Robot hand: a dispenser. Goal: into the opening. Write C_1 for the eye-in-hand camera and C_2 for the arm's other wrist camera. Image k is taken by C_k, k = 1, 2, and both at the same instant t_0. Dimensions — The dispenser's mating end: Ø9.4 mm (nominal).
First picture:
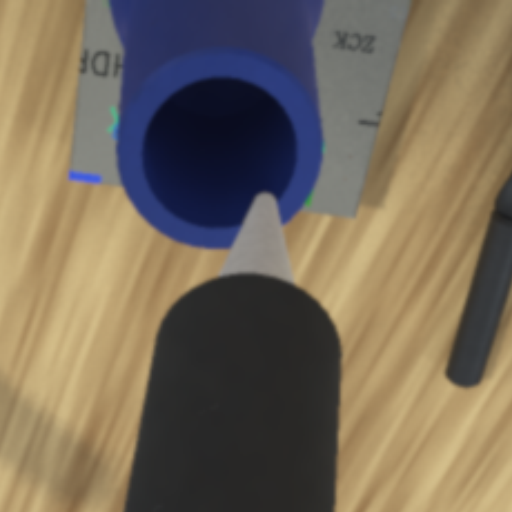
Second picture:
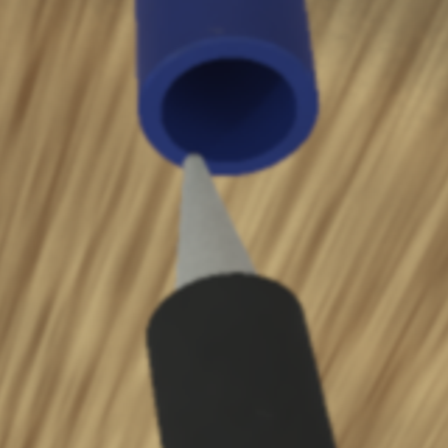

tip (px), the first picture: [265, 203]
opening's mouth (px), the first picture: [219, 155]
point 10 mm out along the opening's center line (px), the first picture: [220, 212]
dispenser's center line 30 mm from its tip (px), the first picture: [241, 409]
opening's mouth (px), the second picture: [229, 111]
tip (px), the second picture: [193, 162]
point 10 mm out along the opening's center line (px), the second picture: [234, 175]
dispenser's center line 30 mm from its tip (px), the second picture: [235, 384]
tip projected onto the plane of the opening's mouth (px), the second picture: [190, 111]
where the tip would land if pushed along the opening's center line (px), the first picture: [262, 159]
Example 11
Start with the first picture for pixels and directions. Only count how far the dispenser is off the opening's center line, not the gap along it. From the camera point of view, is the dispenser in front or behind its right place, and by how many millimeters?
Behind, 1 mm
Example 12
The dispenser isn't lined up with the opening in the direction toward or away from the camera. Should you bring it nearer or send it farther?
Nearer
